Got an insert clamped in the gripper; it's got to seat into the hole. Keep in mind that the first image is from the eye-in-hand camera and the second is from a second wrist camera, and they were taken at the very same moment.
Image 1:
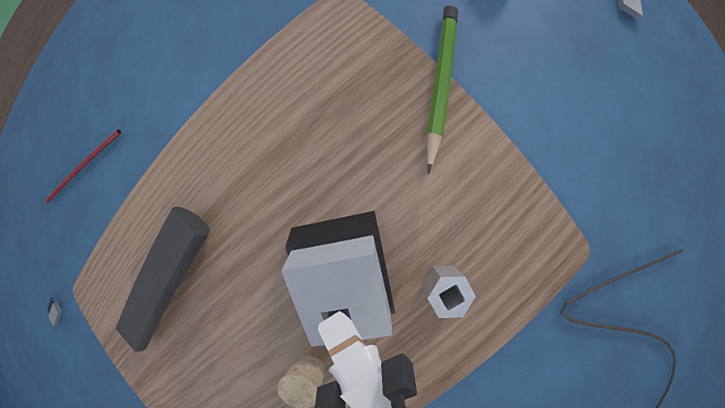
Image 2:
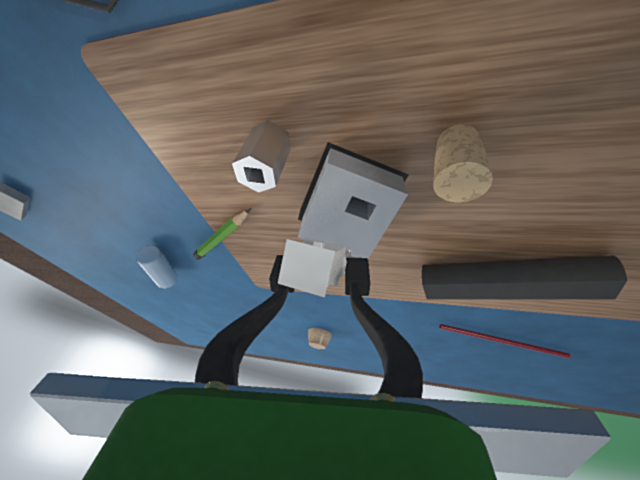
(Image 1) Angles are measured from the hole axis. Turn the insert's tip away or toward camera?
away
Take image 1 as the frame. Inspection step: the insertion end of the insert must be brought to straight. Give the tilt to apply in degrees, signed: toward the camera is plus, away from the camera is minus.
-18°
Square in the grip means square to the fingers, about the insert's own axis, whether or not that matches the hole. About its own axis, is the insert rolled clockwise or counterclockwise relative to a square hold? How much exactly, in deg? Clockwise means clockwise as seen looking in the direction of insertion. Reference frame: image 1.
clockwise, 11°
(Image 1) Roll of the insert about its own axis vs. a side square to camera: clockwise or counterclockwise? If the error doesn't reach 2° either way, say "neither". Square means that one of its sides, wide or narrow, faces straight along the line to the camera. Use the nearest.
counterclockwise
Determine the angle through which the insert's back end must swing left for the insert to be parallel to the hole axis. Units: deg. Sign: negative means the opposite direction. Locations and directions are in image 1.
30
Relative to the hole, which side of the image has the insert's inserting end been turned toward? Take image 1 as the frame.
Left
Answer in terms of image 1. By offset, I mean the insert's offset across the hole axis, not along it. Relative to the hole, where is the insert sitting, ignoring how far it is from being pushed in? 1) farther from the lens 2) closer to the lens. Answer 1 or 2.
2
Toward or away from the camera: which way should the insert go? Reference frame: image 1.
Away from the camera
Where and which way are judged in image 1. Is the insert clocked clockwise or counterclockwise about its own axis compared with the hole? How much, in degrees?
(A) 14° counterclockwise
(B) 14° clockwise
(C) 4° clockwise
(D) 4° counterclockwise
A
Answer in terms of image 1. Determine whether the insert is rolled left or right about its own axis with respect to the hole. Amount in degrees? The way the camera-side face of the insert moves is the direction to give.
left, 14°
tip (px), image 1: (332, 320)
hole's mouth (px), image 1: (336, 318)
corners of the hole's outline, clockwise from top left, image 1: (320, 312), (347, 308), (352, 324), (326, 327)
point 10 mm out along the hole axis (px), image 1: (335, 331)
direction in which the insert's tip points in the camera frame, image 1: [-0.44, -0.56, 0.70]
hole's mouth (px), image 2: (360, 208)
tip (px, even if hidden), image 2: (338, 254)
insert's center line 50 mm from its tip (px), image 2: (306, 267)
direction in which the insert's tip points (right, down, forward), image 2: [0.28, -0.04, 0.96]
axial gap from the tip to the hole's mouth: 23 mm
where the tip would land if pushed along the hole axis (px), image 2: (340, 228)
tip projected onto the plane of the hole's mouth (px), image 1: (337, 290)
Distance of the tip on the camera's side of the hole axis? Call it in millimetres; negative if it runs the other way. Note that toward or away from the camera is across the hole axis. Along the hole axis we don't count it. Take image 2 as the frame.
-13
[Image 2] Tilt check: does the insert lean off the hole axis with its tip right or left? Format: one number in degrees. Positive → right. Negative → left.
10
